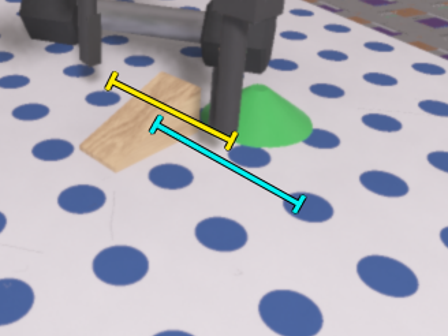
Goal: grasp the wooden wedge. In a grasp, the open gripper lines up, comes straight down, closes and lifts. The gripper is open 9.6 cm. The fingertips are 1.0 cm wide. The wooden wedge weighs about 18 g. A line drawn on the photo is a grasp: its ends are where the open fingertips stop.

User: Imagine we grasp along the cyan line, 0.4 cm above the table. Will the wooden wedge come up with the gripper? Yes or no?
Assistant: No
